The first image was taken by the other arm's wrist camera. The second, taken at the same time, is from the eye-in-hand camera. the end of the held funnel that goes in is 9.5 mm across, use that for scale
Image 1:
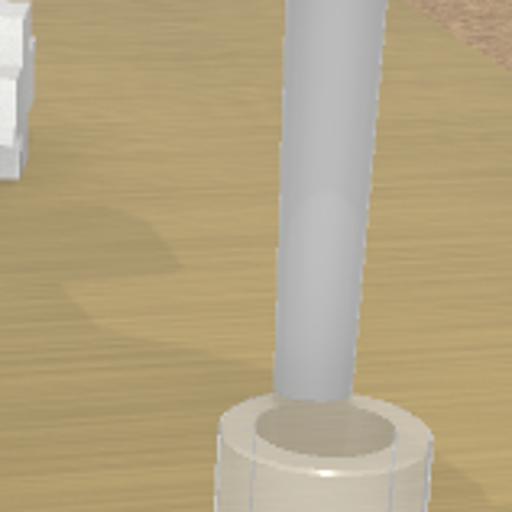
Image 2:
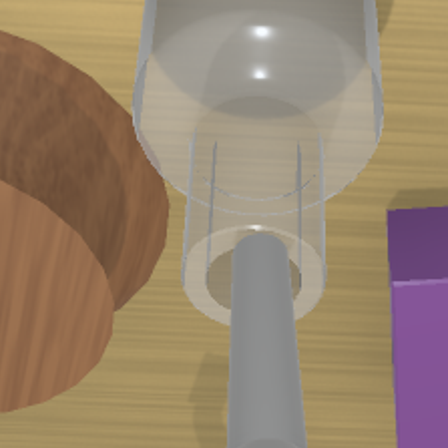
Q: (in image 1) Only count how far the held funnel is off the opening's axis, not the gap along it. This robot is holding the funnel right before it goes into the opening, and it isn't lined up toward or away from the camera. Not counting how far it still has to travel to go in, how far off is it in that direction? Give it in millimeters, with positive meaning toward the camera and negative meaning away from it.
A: -6.1 mm
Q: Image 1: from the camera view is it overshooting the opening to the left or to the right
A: to the left
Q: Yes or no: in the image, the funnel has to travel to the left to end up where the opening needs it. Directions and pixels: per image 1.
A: No
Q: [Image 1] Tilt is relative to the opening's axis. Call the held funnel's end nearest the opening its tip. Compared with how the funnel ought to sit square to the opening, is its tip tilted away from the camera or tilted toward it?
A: Toward it
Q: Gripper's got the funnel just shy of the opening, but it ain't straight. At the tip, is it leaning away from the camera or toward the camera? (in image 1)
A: Toward
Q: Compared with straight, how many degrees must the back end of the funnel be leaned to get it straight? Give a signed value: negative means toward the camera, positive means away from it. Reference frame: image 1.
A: -6.3°
